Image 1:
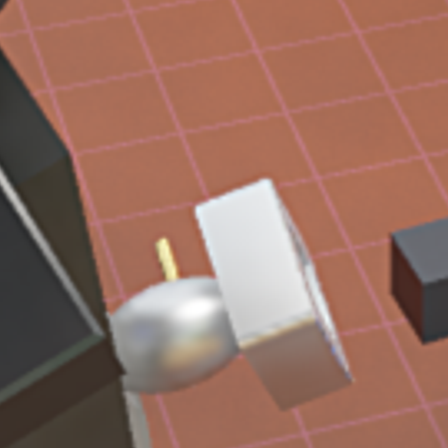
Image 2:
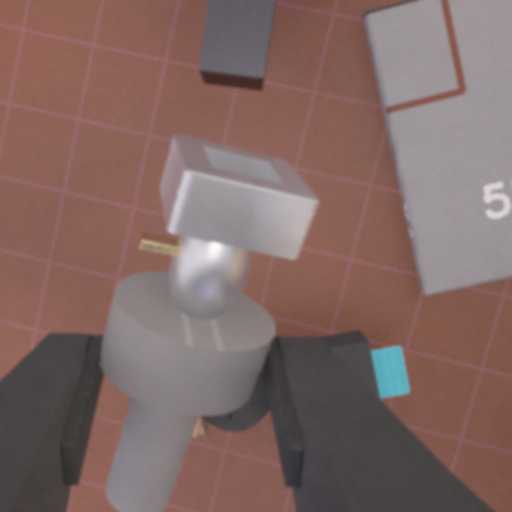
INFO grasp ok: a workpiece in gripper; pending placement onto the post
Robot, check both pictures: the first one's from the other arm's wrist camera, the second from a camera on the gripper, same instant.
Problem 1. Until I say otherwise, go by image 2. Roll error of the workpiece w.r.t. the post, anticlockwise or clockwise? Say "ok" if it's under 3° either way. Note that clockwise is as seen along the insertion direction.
clockwise
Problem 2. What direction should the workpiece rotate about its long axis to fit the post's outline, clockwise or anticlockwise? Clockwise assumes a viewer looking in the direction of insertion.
anticlockwise
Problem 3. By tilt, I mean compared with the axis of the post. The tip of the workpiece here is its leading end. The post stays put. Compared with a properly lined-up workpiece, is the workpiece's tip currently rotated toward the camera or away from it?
The tip is rotated 18° toward the camera.
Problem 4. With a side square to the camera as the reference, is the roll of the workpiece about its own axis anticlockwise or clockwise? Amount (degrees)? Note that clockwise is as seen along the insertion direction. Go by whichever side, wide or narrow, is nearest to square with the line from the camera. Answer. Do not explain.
15° clockwise
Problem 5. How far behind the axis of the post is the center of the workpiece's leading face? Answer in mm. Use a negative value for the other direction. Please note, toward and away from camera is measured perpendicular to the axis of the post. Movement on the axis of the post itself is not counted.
-9.0
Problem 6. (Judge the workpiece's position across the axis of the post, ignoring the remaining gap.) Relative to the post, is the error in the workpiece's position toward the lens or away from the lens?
Toward the lens
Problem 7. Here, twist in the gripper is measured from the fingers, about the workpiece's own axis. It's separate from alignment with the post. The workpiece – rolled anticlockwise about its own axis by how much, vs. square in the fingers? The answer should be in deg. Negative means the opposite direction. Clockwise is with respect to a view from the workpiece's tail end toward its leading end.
-6
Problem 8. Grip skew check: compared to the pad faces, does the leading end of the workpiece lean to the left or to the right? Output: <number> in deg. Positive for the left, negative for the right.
-14
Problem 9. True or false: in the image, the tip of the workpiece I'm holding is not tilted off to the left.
True
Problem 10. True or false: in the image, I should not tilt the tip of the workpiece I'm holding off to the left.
False
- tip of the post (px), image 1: (406, 289)
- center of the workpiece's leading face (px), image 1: (312, 282)
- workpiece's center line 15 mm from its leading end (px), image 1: (188, 330)
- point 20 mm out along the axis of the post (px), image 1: (246, 334)
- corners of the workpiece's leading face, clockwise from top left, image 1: (267, 173), (308, 250), (356, 388), (316, 317)
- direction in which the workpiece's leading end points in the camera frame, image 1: [0.93, -0.36, -0.06]
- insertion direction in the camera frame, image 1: [0.93, -0.26, 0.27]
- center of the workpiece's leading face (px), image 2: (242, 164)
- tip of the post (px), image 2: (232, 81)
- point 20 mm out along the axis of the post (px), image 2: (213, 208)
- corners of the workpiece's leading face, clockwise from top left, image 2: (173, 131), (287, 160), (323, 202), (184, 169)
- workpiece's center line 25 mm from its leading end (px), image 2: (195, 310)
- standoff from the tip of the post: 13.2 mm
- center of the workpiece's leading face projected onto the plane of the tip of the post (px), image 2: (256, 70)
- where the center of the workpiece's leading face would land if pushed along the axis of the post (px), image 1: (420, 252)
